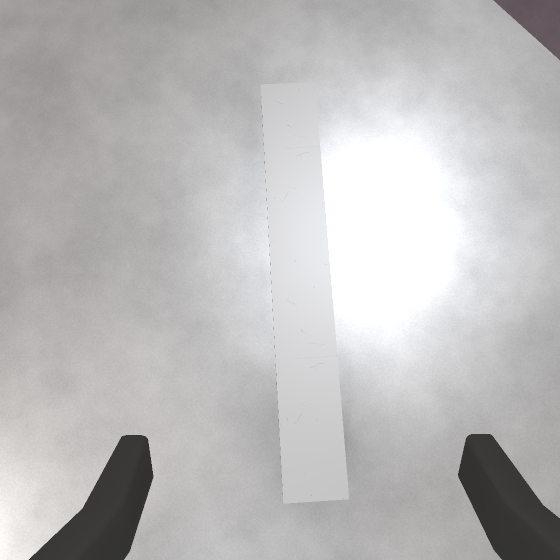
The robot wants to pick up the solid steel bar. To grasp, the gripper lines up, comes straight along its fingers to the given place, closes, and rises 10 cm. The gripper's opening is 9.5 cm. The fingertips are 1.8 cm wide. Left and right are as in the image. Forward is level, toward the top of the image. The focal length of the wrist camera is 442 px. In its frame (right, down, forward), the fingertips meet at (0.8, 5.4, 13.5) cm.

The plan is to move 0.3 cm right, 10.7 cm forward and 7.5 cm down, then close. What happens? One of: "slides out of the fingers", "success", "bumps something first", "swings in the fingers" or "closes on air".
slides out of the fingers

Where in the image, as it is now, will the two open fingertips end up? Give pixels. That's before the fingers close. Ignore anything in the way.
(208, 212) and (391, 212)

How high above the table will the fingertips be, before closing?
2.9 cm

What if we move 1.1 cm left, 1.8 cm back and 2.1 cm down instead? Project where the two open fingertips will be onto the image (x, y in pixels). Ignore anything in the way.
(132, 501) and (409, 500)

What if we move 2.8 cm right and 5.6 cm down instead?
(251, 432) and (471, 431)

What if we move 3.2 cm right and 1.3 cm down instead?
(259, 450) and (541, 449)

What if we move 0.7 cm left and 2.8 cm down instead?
(153, 443) and (412, 442)

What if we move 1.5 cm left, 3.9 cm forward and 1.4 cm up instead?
(94, 324) and (420, 324)

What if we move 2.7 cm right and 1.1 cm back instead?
(240, 498) and (555, 496)
